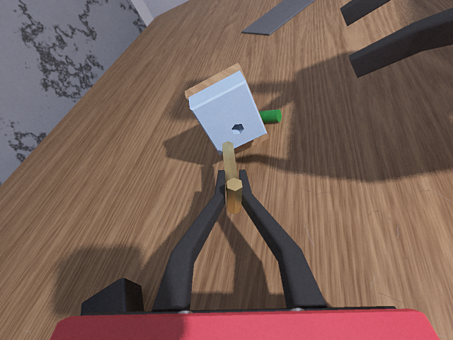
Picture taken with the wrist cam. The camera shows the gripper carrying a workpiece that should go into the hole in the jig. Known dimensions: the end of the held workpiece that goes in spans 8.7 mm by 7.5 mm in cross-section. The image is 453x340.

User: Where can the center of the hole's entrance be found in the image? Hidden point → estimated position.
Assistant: (237, 129)

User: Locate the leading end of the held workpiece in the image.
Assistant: (227, 145)

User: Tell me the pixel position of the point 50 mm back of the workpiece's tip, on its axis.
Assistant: (234, 205)

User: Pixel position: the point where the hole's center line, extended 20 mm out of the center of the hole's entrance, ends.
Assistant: (244, 146)

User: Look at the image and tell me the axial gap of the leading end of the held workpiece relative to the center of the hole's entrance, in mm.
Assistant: 9.1 mm

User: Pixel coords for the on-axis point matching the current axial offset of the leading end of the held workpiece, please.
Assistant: (240, 136)

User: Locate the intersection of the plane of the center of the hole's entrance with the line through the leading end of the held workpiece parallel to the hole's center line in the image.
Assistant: (225, 137)

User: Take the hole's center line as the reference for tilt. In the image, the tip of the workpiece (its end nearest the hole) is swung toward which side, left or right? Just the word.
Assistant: right

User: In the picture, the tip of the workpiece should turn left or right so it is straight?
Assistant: left

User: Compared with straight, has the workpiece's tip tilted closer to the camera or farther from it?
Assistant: Closer to the camera.

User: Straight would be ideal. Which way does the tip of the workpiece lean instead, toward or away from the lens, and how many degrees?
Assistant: Toward the lens, 3°

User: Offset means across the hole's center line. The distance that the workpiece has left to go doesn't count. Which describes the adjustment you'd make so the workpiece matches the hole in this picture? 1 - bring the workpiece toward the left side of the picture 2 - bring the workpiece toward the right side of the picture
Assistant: 2

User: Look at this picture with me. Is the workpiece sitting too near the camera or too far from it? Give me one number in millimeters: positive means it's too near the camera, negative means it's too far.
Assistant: -3.4 mm

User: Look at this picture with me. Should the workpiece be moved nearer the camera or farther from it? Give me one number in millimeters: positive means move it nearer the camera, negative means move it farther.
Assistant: +3.4 mm

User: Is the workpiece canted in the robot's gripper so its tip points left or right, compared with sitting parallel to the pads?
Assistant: Left

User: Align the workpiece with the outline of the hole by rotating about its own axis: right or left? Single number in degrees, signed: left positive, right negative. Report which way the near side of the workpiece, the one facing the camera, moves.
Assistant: 23
